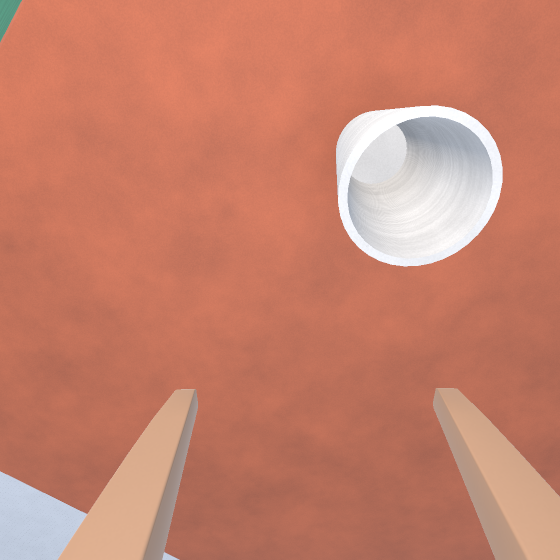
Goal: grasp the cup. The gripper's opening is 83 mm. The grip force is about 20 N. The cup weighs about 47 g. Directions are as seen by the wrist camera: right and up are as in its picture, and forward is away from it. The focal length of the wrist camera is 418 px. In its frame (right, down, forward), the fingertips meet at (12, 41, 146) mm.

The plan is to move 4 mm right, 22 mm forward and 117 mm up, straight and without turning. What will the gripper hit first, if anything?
The cup
